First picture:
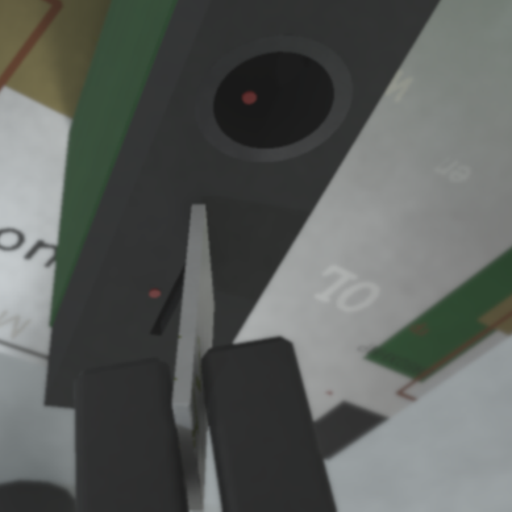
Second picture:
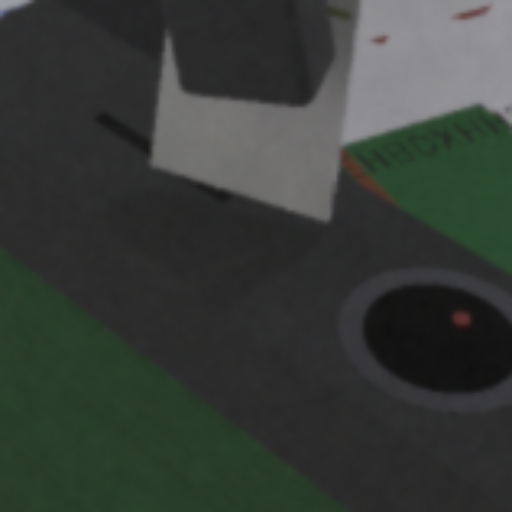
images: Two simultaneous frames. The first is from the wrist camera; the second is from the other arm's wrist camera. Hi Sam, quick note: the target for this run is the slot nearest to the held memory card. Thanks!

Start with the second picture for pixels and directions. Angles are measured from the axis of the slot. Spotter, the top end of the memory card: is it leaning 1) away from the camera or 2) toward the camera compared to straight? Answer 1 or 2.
1
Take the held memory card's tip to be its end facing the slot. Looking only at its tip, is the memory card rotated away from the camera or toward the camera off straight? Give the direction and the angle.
Toward the camera, 8.3°
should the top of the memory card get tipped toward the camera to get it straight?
yes
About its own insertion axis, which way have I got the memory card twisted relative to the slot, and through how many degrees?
Counterclockwise, through 23.8 degrees.
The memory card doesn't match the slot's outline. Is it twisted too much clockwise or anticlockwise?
anticlockwise
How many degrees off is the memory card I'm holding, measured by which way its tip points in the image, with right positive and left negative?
-5.8°
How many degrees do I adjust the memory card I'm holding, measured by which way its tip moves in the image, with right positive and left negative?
5.8°
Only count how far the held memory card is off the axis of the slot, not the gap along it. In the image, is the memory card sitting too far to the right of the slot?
Yes
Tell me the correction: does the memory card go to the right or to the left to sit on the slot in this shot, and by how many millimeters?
To the left, 10 millimeters
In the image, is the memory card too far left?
No
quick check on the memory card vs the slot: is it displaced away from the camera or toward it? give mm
toward the camera, 9 mm
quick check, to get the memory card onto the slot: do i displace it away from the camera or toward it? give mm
away from the camera, 9 mm
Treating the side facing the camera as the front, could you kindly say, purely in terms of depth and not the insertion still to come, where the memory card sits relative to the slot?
In front of it
